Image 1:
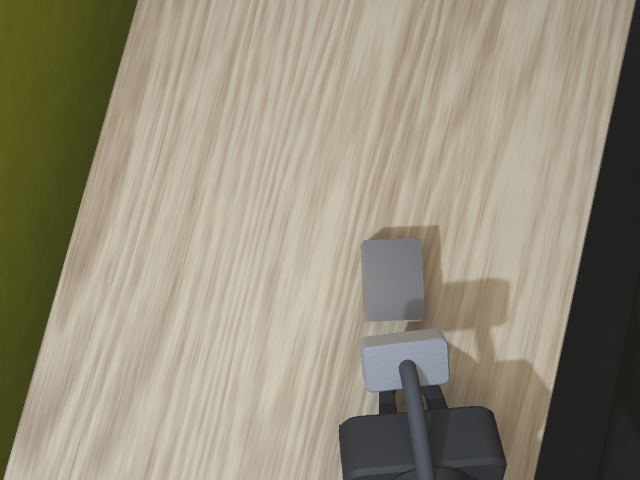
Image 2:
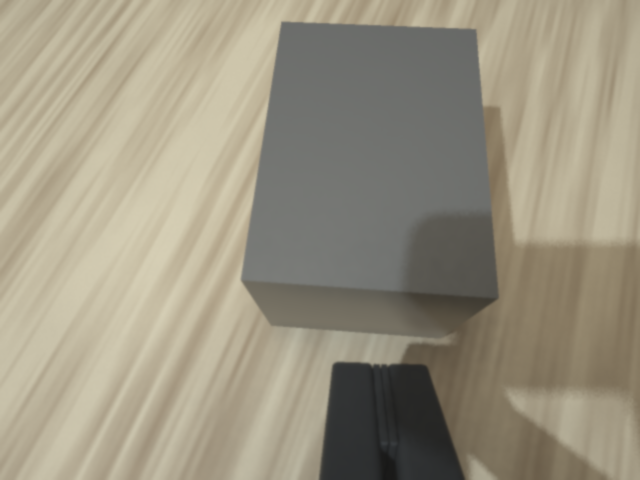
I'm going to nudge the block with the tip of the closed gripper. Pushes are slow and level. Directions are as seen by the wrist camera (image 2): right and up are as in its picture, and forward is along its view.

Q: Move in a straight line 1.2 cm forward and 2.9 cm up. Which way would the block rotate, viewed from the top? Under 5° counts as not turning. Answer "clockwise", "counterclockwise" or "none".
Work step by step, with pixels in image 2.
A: The push goes from [377, 388] to [372, 251].
In image 2, it goes mostly up.
The center of mass is at [365, 189]. Projected to the push's height, it's at [370, 158].
The push's line passes through the center of mass.
Pushing up, through the center of mass, slides it with almost no turn.
Answer: none
